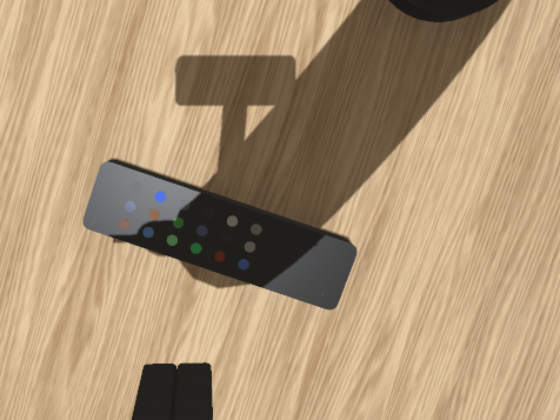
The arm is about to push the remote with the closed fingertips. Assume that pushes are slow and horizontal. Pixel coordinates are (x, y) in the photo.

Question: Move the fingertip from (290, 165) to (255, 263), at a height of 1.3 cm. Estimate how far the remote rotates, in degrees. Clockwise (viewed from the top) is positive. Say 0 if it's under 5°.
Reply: 25
